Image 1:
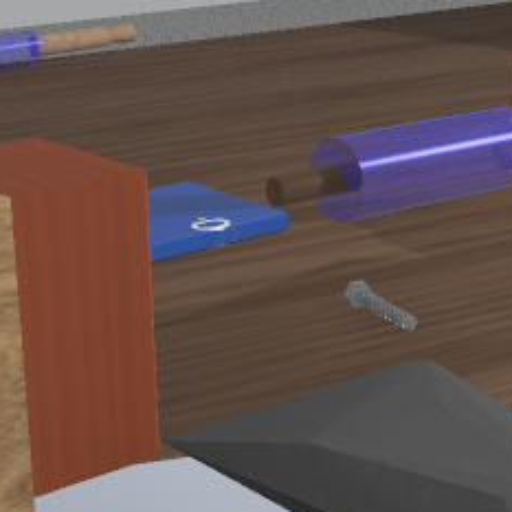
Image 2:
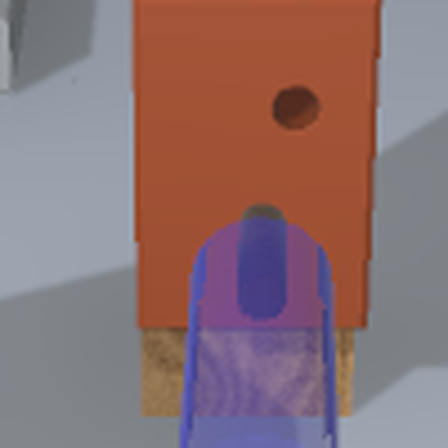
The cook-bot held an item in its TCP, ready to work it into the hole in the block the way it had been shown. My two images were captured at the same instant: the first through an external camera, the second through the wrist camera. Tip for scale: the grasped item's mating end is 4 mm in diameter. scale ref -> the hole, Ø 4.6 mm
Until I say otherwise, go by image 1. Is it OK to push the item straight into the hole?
Not yet. Move the item 4.2 mm away from the camera. Then slide it straight in.
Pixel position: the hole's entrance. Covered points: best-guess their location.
(80, 236)
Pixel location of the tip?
(274, 192)
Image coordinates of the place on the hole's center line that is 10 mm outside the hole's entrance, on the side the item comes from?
(145, 220)
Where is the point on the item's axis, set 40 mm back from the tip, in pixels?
(488, 150)
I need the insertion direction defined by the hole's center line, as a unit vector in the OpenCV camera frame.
[-0.79, 0.24, -0.57]
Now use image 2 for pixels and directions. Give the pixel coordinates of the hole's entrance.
(296, 109)
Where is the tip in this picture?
(262, 223)
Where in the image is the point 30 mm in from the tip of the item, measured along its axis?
(259, 401)
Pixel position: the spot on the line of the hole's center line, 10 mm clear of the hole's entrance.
(300, 150)
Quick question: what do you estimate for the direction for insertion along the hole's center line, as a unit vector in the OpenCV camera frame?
[0.01, -0.51, 0.86]
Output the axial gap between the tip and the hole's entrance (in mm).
28.4 mm
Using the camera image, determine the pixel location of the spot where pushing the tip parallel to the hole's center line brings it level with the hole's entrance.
(255, 98)
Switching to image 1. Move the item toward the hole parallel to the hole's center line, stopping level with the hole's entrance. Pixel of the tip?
(97, 233)
